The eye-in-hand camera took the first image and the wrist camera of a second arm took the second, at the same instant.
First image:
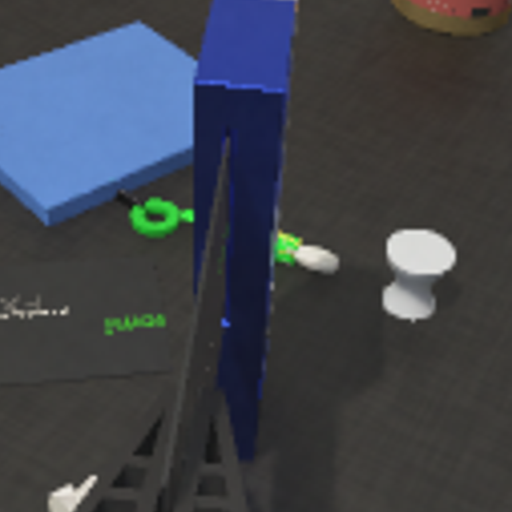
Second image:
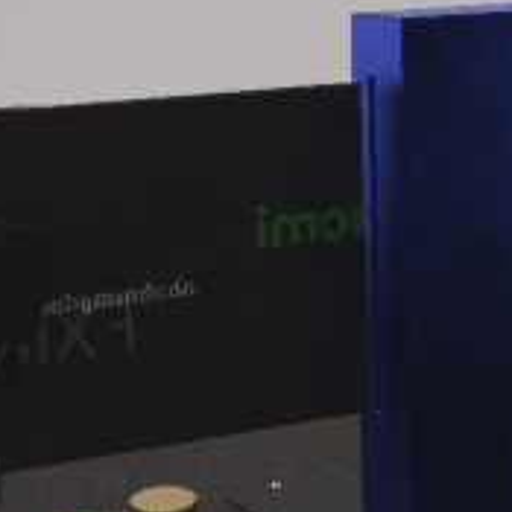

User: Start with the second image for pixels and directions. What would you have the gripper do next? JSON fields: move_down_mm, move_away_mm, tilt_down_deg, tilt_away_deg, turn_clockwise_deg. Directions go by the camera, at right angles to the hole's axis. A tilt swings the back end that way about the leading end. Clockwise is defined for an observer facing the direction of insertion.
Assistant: {"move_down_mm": 0.0, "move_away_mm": 0.0, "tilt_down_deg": 0, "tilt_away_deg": 0, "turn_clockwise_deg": 0}
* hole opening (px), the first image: (225, 236)
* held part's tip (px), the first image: (224, 241)
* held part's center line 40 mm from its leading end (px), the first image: (202, 374)
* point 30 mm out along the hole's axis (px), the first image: (209, 331)
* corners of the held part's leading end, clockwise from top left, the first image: (225, 142), (230, 143), (223, 324), (220, 323)
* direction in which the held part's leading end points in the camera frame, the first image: [0.05, -0.76, 0.65]
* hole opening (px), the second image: (375, 247)
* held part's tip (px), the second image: (364, 248)
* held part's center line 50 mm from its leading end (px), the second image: (60, 286)
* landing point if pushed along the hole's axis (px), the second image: (375, 247)
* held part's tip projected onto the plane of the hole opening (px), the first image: (225, 236)
